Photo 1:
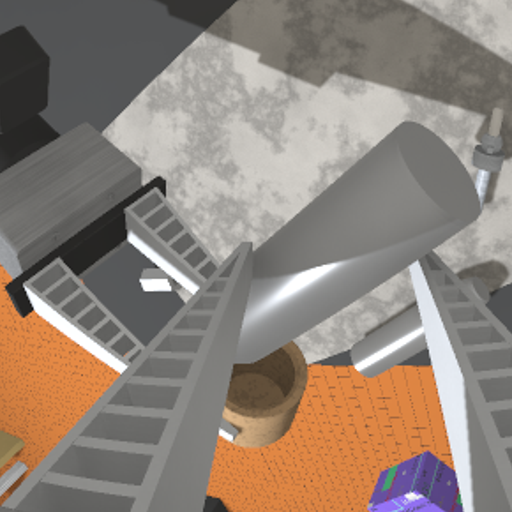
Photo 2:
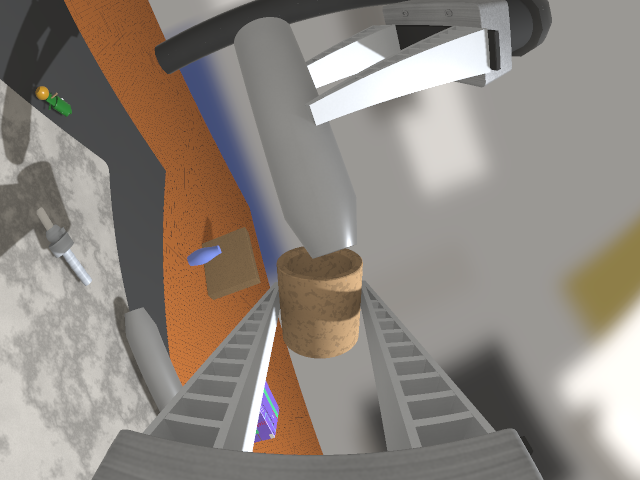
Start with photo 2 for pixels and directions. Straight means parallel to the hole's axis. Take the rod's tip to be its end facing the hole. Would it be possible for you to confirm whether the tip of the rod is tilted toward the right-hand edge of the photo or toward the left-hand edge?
It is tilted toward the right-hand edge.

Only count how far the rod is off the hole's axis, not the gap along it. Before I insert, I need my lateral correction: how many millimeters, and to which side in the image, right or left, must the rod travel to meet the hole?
6.6 mm, left

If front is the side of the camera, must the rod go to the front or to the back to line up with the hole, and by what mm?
To the back, 17.6 mm.

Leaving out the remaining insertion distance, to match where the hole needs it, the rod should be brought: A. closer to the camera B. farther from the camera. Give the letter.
B

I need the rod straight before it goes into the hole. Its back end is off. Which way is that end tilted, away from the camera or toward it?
Away from the camera.

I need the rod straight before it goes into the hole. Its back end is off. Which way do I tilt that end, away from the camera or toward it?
Toward the camera.

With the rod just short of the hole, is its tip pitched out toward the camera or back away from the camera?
Out toward the camera
